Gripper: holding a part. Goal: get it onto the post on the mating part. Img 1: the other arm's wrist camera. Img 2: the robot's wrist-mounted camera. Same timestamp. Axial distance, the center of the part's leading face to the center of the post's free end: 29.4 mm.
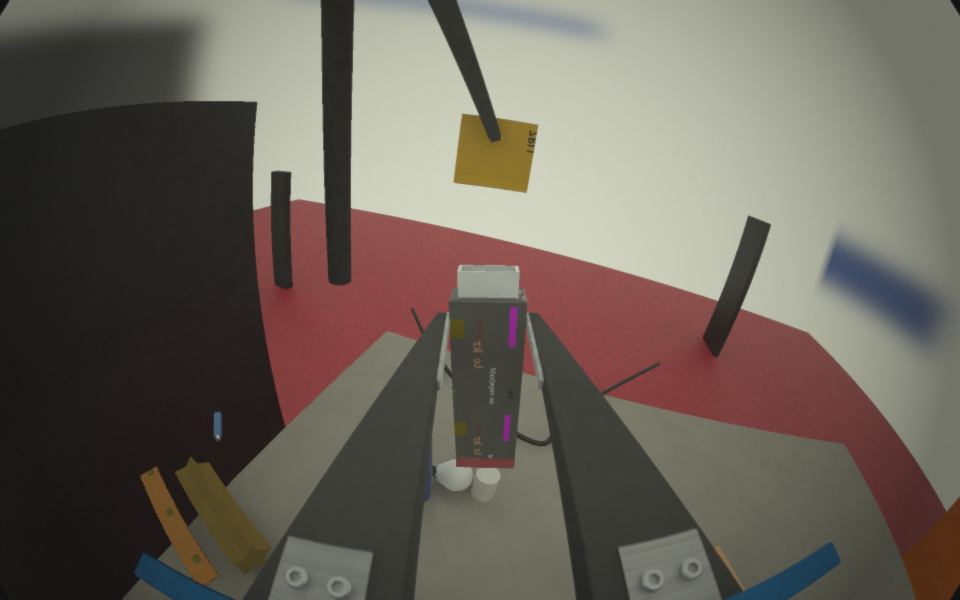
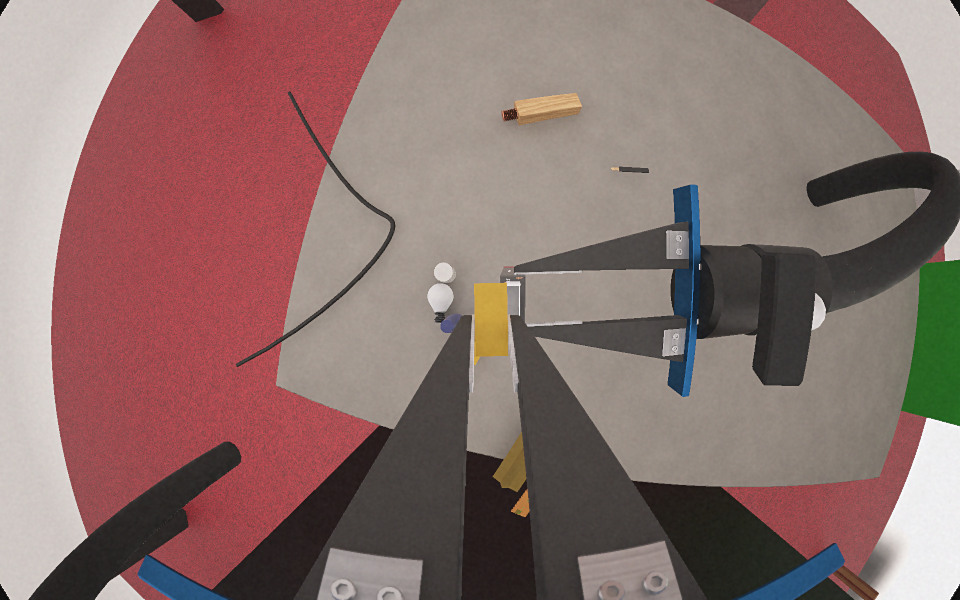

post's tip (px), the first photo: [488, 268]
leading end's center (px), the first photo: [490, 185]
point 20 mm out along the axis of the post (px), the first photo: [489, 213]
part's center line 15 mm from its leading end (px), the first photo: [495, 145]
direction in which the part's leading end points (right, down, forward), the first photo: [-0.13, 0.88, 0.46]
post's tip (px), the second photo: [512, 304]
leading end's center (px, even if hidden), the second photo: [489, 315]
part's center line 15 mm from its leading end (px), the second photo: [490, 318]
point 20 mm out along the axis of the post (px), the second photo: [512, 312]
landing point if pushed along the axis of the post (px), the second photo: [493, 304]
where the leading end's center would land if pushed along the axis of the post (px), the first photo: [489, 260]
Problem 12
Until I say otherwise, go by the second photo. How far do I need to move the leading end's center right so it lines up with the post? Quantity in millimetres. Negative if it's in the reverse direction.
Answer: +10
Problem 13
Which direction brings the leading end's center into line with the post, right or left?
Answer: right
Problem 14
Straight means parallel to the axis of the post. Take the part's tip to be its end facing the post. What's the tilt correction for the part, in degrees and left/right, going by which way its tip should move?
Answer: 5° right
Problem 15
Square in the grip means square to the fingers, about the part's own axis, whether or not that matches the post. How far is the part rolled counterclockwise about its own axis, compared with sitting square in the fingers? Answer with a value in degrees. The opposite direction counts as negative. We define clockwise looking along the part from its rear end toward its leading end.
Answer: +1
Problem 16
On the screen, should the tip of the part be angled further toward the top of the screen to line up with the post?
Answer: Yes
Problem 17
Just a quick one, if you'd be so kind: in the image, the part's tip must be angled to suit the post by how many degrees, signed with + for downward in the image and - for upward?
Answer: -8°
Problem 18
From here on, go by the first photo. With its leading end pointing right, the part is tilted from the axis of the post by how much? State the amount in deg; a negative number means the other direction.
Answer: -8
